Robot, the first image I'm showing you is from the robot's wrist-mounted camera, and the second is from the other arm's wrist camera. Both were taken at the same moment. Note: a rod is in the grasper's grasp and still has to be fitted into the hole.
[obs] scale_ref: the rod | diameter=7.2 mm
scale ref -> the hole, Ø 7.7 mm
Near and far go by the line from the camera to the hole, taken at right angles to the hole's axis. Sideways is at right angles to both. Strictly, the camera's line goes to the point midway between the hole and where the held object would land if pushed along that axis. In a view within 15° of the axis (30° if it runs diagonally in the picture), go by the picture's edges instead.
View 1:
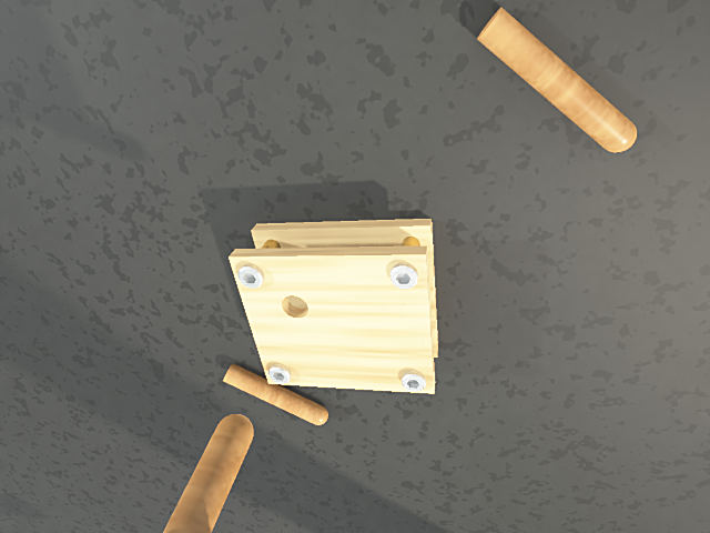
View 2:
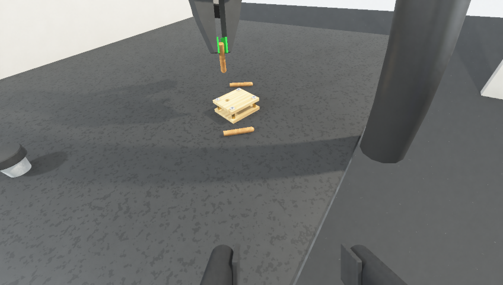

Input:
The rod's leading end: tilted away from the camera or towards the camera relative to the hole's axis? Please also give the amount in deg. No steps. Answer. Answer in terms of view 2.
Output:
away, 11°

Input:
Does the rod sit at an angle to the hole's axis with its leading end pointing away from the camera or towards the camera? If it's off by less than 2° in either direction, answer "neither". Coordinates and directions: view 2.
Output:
away

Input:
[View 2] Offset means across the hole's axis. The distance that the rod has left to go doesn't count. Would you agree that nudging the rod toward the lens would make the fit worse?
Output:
No

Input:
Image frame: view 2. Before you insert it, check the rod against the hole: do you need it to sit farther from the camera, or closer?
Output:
Closer

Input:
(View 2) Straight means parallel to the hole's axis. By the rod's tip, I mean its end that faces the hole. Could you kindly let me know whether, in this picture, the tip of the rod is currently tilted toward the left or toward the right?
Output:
The tip is tilted toward the left.

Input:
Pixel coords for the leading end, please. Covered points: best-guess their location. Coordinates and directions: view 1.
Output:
[242, 417]

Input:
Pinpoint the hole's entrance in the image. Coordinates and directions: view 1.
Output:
[294, 307]

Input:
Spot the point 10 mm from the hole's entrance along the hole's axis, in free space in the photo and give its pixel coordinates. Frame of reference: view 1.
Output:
[282, 330]

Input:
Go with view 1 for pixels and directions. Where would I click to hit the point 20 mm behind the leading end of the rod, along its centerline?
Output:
[192, 522]

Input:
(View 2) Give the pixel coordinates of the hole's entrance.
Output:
[227, 100]

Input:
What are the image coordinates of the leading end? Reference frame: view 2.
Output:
[223, 72]

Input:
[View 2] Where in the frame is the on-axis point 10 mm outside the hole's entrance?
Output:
[226, 94]

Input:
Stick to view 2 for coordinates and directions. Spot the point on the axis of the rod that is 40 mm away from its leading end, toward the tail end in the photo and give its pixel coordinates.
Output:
[220, 44]

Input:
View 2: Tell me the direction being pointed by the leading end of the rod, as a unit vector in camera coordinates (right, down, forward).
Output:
[0.00, 0.61, 0.79]

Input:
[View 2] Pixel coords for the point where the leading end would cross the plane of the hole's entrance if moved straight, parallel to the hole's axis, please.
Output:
[227, 98]

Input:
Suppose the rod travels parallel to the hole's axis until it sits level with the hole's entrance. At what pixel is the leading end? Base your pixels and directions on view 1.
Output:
[303, 297]

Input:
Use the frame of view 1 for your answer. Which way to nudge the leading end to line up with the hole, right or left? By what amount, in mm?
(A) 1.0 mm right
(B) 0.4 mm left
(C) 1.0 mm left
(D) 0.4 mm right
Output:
C

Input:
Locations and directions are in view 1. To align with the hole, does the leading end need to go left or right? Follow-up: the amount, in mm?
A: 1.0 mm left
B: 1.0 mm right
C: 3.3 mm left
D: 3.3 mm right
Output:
A

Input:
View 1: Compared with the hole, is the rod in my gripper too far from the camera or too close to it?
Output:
It's too close to the camera.
